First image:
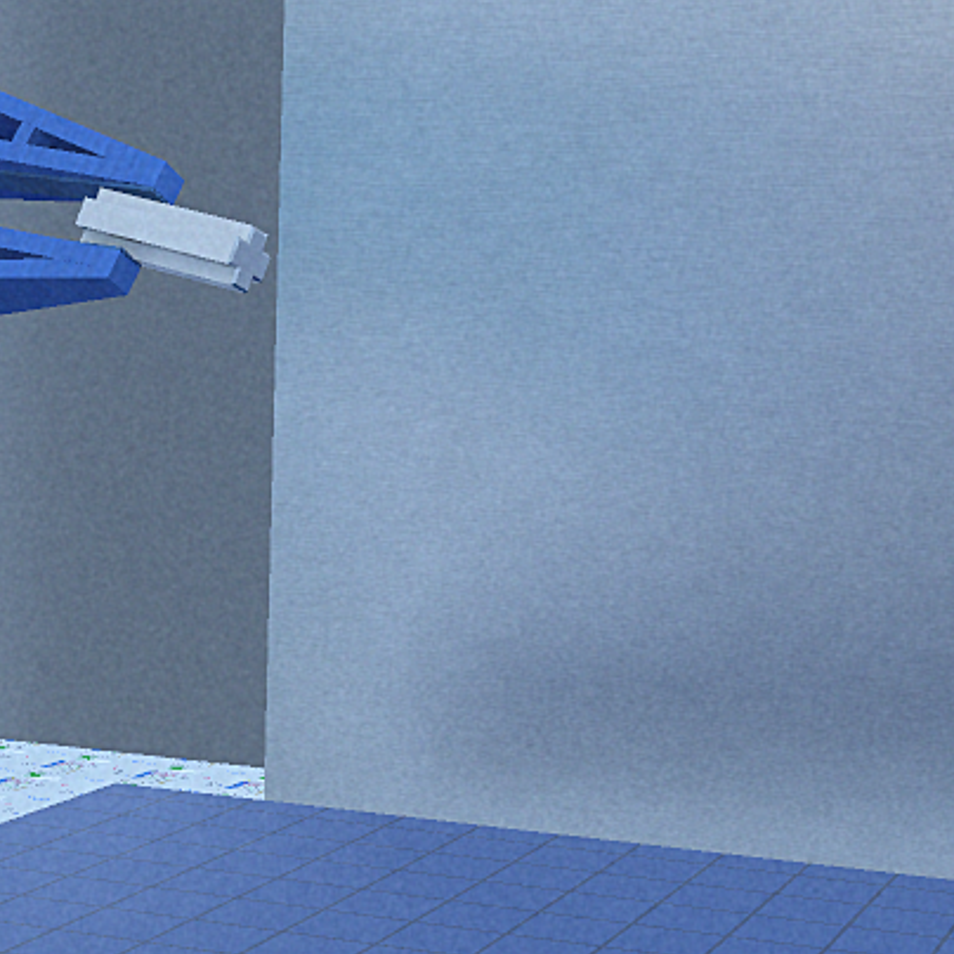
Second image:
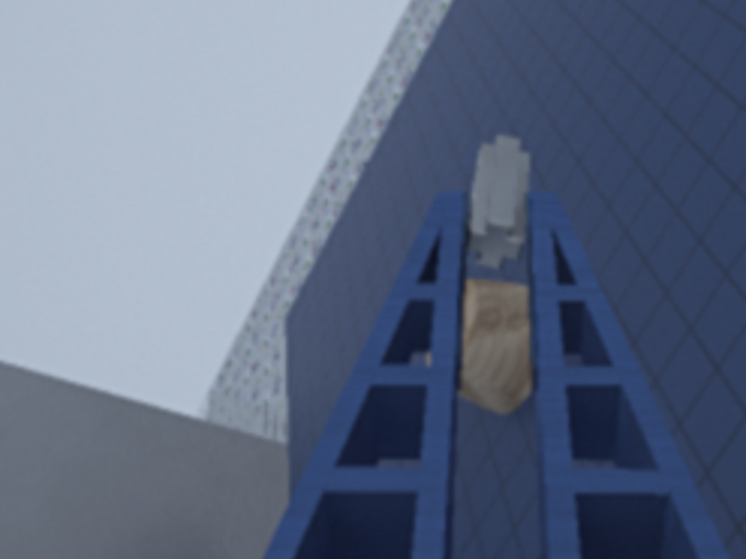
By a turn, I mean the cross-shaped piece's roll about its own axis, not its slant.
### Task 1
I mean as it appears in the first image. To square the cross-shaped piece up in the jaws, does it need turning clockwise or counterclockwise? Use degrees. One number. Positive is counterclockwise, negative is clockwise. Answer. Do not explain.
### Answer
-13

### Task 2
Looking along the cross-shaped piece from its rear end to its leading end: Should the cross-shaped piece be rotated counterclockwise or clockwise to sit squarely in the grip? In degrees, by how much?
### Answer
13° counterclockwise

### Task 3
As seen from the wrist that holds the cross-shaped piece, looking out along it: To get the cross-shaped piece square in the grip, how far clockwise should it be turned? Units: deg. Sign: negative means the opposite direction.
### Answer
-13

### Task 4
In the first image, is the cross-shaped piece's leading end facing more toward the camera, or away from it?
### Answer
toward
